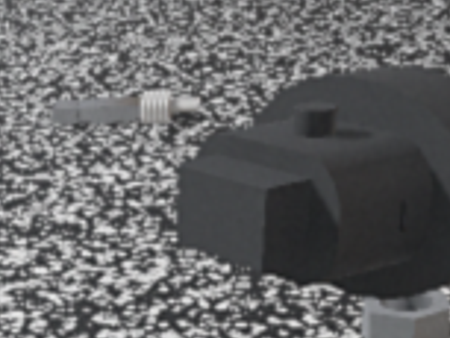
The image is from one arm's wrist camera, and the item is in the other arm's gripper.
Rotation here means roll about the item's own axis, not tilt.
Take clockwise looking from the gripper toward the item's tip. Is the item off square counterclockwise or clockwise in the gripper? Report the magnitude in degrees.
Counterclockwise, 17.6°
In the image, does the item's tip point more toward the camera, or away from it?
Toward
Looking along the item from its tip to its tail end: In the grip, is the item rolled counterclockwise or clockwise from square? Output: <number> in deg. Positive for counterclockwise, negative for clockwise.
-17.6
